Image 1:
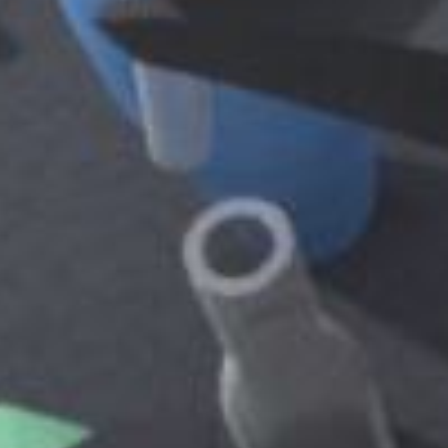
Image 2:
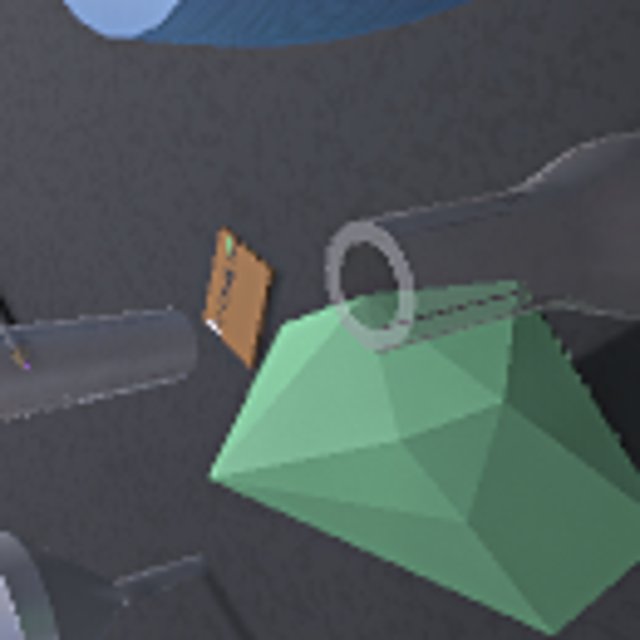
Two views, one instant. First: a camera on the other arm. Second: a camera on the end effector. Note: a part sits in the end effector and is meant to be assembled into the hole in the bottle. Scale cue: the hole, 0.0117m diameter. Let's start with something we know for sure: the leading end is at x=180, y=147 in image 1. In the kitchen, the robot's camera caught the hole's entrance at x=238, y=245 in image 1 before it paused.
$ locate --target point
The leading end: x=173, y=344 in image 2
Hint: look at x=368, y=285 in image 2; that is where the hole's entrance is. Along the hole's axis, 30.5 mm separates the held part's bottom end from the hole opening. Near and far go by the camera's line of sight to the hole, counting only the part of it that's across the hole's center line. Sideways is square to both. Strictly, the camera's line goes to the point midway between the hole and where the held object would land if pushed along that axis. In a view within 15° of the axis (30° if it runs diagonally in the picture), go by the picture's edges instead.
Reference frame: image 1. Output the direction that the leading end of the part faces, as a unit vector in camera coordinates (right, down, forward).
[-0.07, 0.61, 0.79]
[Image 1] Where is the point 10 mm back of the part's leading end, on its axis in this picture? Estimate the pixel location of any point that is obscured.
x=175, y=101
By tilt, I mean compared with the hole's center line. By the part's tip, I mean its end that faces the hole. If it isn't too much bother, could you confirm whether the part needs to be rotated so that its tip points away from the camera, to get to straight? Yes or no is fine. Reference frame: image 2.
No
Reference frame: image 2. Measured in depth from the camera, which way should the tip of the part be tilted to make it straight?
Toward the camera
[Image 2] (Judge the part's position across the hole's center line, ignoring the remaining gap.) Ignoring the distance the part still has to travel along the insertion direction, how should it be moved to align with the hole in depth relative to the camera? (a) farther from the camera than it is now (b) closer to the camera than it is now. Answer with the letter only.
b
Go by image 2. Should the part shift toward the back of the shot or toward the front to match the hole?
Toward the front
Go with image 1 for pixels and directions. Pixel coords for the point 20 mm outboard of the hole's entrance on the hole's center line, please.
x=209, y=177
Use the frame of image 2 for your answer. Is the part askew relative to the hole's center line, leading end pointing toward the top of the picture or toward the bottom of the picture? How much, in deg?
2.8° down
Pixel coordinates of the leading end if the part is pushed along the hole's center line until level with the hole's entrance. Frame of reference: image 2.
x=363, y=298
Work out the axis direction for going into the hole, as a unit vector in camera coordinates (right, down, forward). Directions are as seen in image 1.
[0.09, 0.55, 0.83]
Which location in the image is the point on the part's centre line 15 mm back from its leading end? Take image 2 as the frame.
x=74, y=361
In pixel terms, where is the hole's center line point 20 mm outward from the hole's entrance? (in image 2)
x=248, y=313
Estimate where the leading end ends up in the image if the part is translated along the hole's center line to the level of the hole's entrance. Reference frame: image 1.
x=227, y=255
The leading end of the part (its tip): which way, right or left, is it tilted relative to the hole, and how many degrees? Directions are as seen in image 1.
Left, 10.1°
